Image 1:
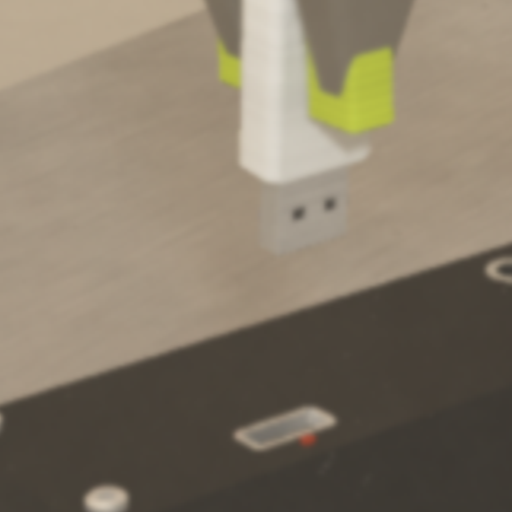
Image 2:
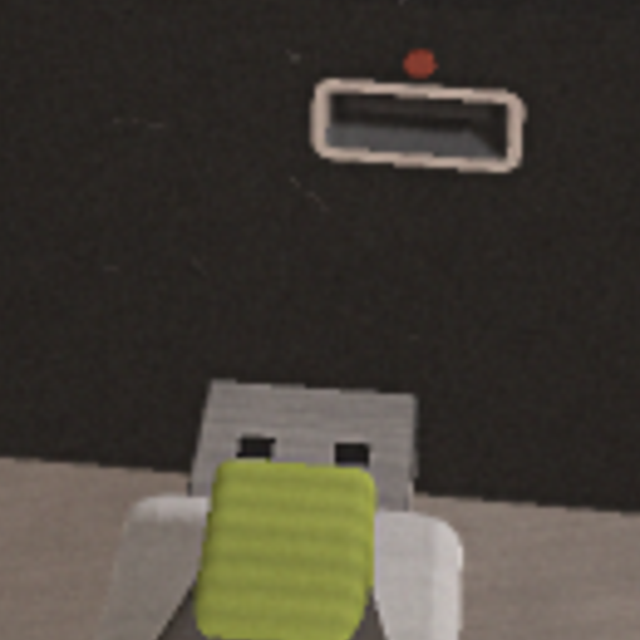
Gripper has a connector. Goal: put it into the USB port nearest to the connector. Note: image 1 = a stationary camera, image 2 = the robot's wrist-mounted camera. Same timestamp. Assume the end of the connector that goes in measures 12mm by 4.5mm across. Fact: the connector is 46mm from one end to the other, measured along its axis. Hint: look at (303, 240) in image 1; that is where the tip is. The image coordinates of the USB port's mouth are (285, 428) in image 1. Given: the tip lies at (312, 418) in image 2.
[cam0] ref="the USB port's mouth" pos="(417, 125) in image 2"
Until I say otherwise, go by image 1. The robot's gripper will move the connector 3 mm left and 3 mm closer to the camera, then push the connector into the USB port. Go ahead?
No. Swing the connector's rear end 3 degrees left and 5 degrees farther from the camera, pivoting on its tip. Then make that move, and push it straight in.
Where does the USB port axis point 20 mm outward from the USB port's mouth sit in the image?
(280, 297)
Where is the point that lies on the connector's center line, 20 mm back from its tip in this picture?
(307, 107)
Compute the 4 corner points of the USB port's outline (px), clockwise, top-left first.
(239, 434), (309, 410), (330, 421), (259, 446)
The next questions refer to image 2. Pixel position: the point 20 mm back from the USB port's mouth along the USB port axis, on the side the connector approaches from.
(397, 331)
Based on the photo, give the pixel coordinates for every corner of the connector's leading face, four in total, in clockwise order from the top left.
(208, 378), (418, 392), (416, 458), (208, 443)
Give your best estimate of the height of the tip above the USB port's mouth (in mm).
27 mm
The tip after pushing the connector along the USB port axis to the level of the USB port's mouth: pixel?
(352, 124)
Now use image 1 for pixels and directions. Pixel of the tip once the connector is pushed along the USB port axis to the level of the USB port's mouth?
(308, 418)
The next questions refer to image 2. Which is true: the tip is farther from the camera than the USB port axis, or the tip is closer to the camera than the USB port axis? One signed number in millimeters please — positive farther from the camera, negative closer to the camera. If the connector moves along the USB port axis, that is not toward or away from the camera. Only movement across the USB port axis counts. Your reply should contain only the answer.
1
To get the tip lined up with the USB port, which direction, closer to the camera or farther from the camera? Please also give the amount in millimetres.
closer, 1 mm
